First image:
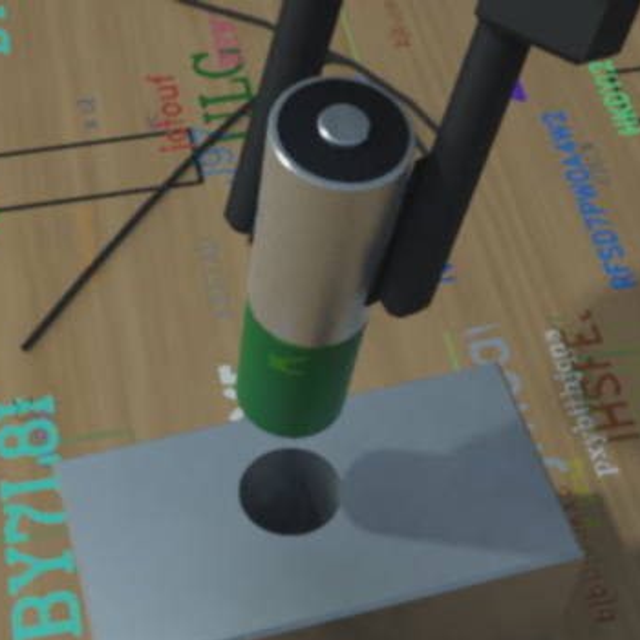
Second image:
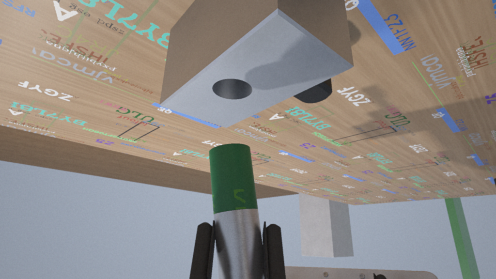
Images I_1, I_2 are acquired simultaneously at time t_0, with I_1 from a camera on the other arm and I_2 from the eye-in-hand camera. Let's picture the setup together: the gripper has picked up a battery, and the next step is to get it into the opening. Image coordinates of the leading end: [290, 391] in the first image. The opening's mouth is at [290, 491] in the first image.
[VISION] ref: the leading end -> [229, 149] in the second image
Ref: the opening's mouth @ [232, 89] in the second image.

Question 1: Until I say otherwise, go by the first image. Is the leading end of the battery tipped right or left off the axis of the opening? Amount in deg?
left, 6°
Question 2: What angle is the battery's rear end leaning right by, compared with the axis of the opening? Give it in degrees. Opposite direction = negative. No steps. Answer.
6
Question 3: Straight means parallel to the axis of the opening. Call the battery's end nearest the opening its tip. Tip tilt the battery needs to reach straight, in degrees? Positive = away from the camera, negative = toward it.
-5°
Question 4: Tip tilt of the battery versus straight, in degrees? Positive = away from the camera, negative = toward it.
+5°
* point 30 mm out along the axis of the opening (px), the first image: [290, 407]
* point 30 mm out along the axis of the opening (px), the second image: [230, 140]
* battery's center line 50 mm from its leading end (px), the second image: [240, 256]
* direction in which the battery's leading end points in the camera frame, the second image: [-0.12, -0.93, 0.34]
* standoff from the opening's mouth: 3.50 cm
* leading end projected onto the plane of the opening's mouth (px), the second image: [232, 89]
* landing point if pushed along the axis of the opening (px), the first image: [290, 490]
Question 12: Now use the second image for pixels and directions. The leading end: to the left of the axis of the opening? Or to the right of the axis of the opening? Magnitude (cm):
left, 0.01 cm
